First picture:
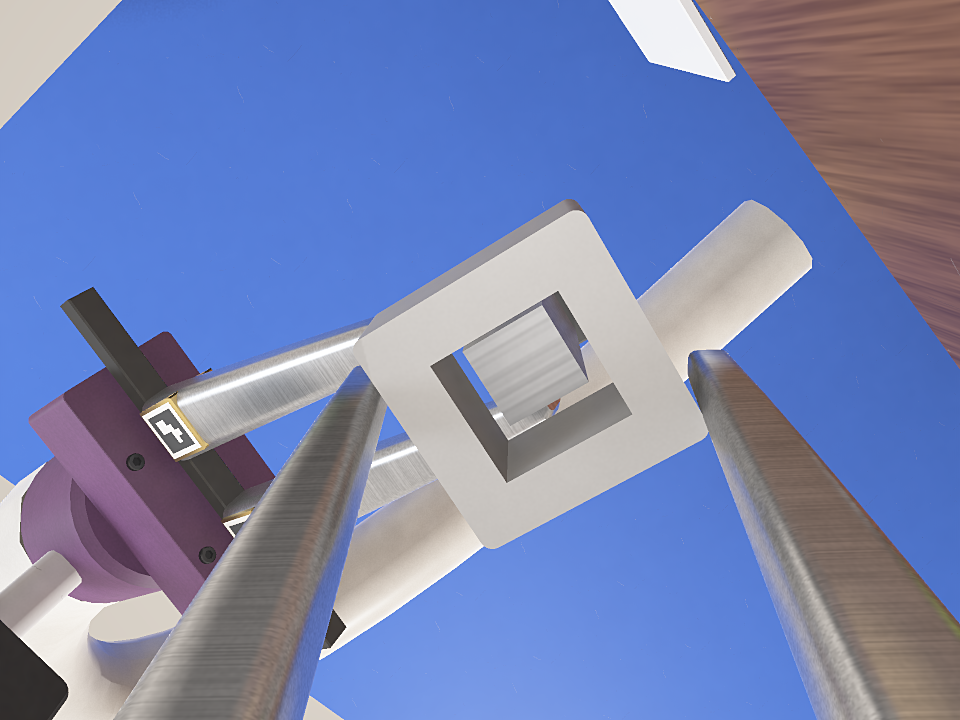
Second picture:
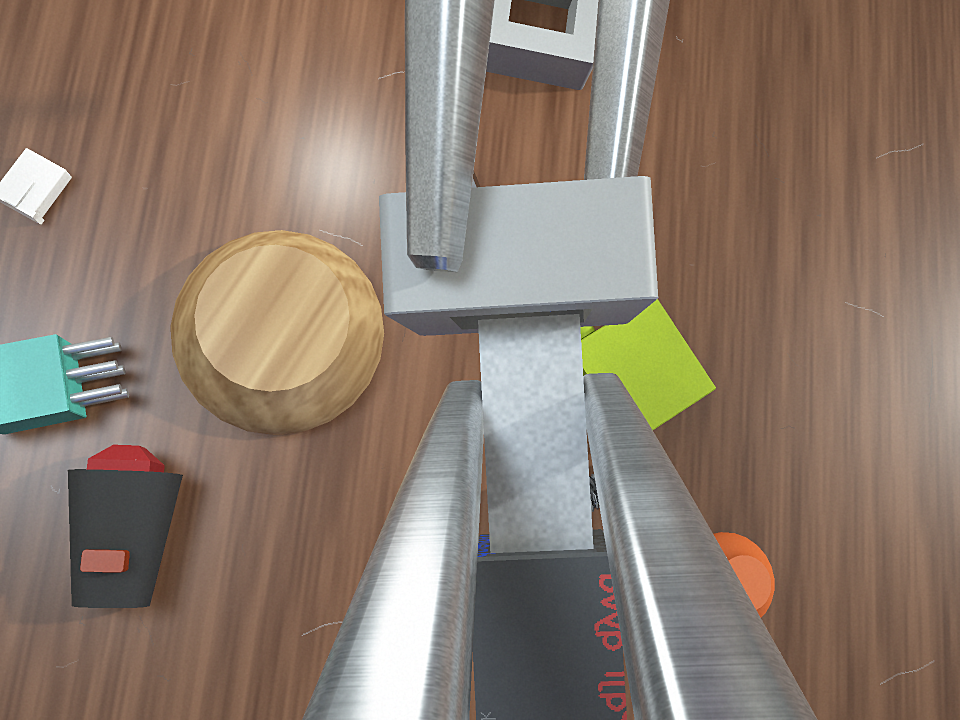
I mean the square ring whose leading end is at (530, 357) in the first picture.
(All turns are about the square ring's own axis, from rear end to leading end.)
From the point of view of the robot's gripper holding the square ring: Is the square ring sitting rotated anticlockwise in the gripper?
yes
